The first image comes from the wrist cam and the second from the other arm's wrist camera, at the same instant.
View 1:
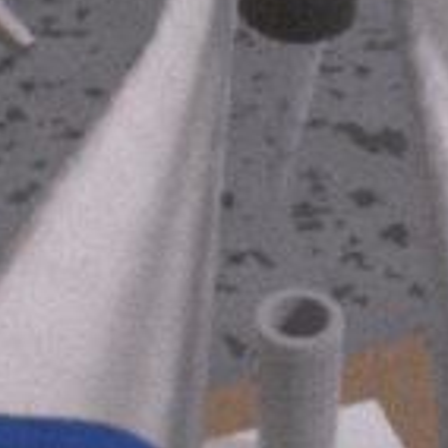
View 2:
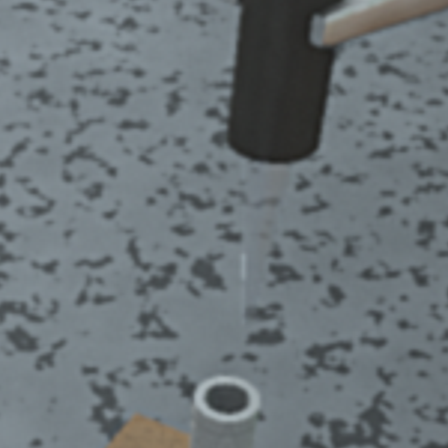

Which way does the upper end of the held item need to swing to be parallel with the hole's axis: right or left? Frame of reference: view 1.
left
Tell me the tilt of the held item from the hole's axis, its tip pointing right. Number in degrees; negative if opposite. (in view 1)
-4
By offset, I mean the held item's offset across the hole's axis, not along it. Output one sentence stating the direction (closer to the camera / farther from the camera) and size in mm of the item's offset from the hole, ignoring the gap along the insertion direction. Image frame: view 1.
The item is 1.7 mm farther from the camera.
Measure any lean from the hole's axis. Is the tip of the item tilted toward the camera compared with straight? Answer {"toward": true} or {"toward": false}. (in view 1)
{"toward": false}
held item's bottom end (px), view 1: [276, 198]
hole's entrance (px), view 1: [299, 316]
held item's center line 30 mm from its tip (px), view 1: [290, 61]
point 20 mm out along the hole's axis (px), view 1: [301, 234]
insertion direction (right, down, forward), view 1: [-0.01, 0.90, 0.44]
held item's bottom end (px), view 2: [246, 322]
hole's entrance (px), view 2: [227, 398]
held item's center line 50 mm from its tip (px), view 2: [279, 90]
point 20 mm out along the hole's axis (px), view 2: [235, 333]
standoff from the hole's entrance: 26.6 mm
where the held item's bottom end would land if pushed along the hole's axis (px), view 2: [234, 411]
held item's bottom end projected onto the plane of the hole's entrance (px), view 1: [275, 310]
